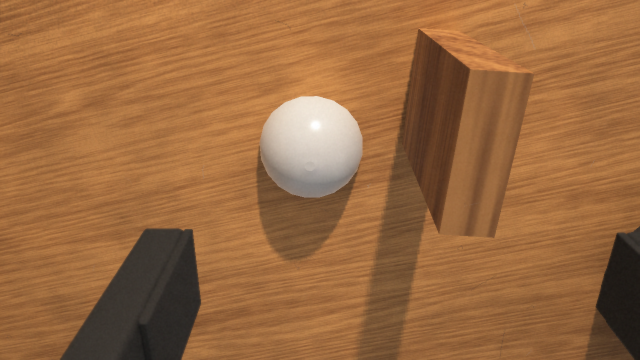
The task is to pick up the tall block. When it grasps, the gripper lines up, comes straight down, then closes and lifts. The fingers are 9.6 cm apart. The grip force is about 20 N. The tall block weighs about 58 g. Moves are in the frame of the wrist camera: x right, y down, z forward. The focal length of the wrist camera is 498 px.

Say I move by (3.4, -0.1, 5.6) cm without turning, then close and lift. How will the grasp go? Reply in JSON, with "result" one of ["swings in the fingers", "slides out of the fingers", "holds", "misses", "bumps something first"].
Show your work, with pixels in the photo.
Open fingertips: (333, 234) and (609, 236)
Their height above the table: 8.6 cm
Way in: clear.
The fingers overlap it by 0.3 cm from their tips.
Width at the pads: 1.8 cm
Once gripped, the pads press on it head-on.
Weight: about 58 g
Center of mass: (450, 117), 2.5 cm horizontally from the middle of where it's gripped
The pads can hold that.
Answer: {"result": "holds"}
